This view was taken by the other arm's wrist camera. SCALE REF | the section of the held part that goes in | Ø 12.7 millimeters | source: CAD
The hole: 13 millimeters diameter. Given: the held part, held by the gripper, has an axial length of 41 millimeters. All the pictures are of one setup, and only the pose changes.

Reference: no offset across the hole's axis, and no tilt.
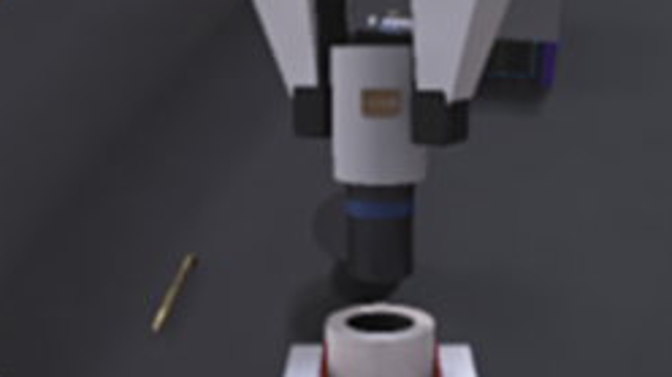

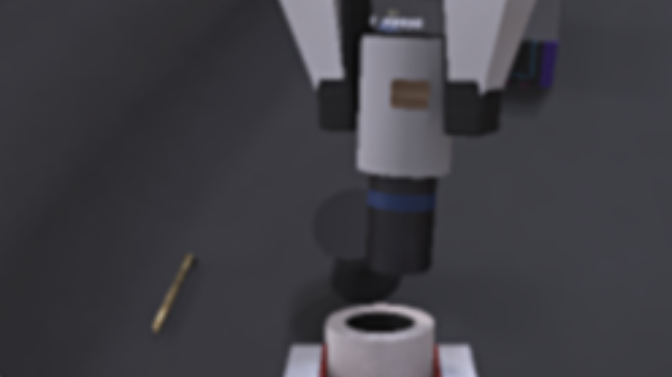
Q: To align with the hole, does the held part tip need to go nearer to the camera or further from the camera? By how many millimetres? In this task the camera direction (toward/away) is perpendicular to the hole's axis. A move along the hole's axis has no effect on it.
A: Further, 0.4 mm

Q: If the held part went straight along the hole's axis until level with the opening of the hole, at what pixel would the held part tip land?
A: (397, 322)

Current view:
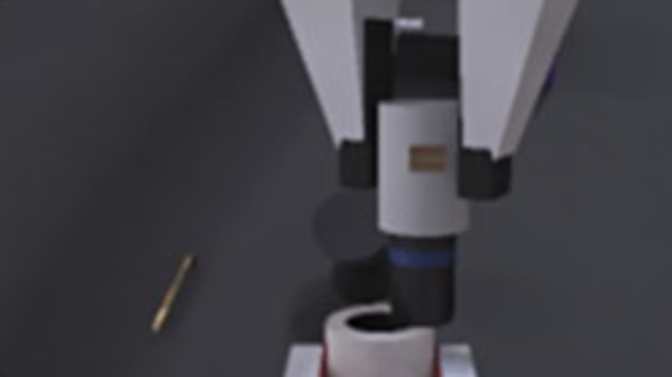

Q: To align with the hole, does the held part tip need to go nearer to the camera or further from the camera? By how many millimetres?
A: Nearer, 2.1 mm

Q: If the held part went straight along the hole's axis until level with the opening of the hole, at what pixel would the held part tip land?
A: (422, 319)

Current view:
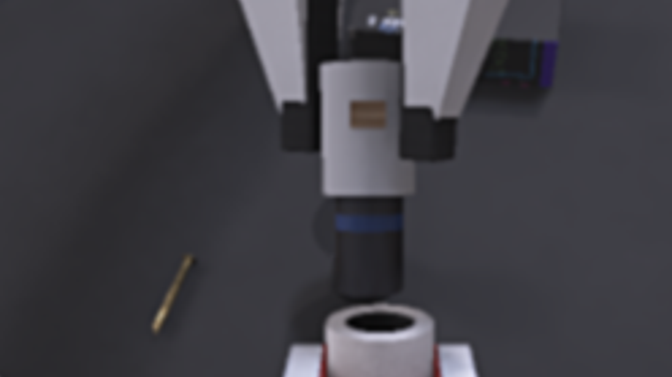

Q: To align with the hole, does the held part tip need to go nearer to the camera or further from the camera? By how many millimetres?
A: Further, 2.3 mm

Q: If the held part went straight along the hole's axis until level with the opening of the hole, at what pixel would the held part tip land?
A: (370, 325)
